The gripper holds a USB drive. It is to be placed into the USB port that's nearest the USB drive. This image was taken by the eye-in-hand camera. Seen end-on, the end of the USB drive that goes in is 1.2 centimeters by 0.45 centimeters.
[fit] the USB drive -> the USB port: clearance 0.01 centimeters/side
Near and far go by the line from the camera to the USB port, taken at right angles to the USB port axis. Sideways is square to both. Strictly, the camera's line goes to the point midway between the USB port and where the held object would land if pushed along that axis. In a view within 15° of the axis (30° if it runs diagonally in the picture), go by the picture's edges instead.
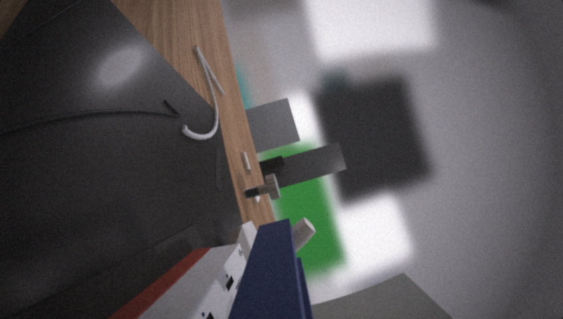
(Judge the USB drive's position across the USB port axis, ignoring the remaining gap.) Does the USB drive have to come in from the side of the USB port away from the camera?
No

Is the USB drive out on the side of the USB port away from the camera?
No

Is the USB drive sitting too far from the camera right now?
No

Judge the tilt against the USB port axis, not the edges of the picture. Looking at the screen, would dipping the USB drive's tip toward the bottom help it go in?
No

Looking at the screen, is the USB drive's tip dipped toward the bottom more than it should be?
Yes

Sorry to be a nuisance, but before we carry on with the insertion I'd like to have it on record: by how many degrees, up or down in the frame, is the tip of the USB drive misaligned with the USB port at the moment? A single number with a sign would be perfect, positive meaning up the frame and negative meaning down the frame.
-25.8°

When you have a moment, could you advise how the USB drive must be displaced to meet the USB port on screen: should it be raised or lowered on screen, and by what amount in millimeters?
Raised, 2.0 mm
